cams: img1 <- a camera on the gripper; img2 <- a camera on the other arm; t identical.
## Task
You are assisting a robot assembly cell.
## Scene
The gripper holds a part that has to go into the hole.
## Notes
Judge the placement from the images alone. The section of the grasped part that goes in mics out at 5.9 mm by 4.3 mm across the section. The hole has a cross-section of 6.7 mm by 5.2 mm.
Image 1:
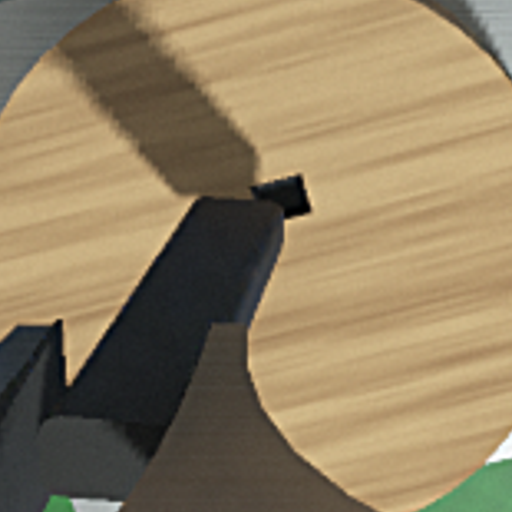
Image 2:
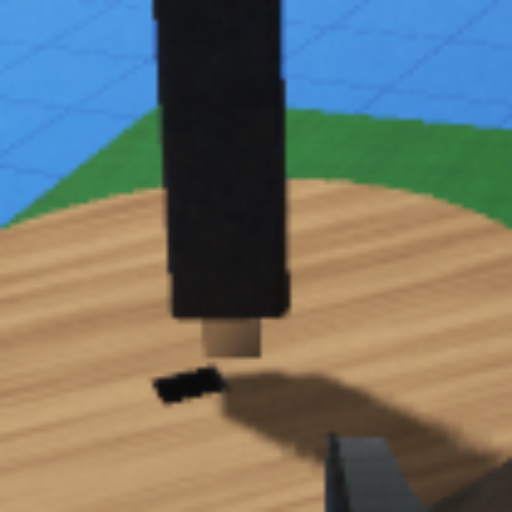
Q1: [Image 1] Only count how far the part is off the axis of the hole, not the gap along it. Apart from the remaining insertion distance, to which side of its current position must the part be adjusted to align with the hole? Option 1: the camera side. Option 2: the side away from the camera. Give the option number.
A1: 1

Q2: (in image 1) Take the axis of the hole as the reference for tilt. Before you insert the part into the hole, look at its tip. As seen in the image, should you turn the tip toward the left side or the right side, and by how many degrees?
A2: The left side, 3 degrees

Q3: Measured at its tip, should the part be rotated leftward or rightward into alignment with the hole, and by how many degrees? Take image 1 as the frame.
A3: Leftward, 3°

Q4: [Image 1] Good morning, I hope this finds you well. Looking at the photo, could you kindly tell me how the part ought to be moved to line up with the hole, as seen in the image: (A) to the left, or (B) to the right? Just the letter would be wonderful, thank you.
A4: B

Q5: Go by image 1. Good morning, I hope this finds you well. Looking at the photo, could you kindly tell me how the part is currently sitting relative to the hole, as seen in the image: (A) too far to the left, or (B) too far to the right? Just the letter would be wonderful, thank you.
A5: A

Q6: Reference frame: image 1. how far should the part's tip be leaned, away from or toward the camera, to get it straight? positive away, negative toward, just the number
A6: +2°

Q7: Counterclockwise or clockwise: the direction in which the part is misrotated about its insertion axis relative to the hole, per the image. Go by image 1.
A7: clockwise
